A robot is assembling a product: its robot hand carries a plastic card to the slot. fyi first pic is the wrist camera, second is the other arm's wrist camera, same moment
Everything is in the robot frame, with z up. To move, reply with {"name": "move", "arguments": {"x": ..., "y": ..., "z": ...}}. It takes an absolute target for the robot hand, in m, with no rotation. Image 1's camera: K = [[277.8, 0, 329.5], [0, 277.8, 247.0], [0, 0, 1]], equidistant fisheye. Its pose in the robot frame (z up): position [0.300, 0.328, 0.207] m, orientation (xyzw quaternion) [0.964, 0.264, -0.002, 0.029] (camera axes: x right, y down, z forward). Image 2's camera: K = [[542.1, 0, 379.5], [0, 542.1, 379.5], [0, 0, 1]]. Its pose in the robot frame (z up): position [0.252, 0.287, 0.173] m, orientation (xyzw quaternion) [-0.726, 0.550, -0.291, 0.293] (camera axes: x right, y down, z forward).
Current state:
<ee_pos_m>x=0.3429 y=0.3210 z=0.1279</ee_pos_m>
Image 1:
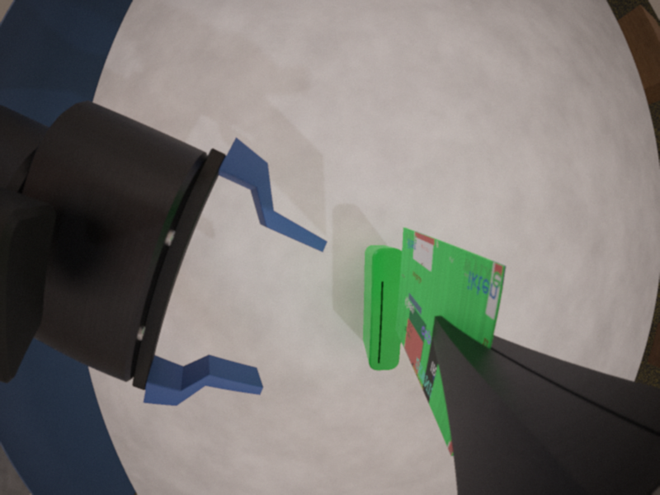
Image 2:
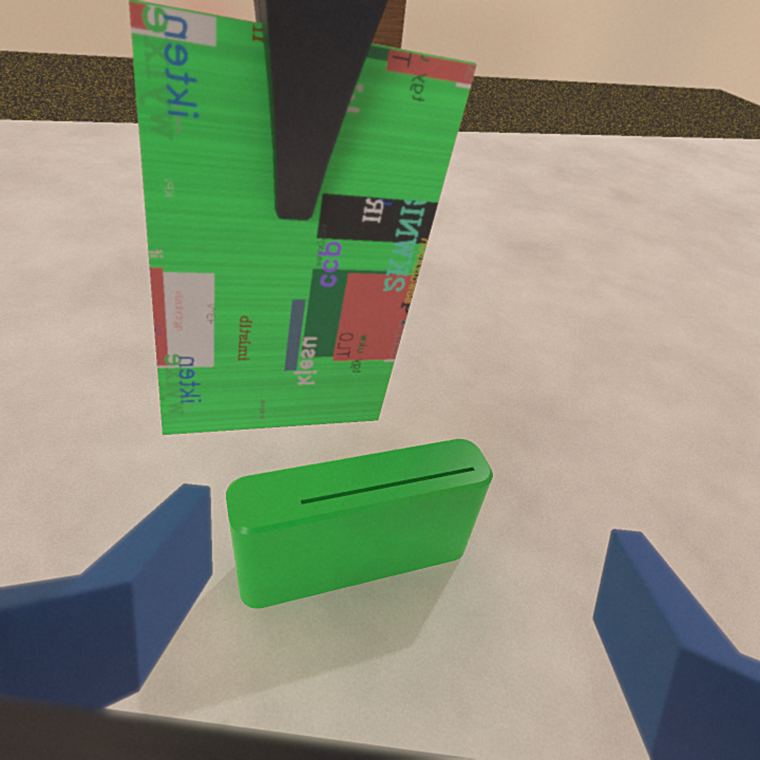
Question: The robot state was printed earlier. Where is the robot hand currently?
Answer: x=0.3429 y=0.3210 z=0.1279
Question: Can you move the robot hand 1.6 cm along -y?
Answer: {"name": "move", "arguments": {"x": 0.3429, "y": 0.3050, "z": 0.1279}}
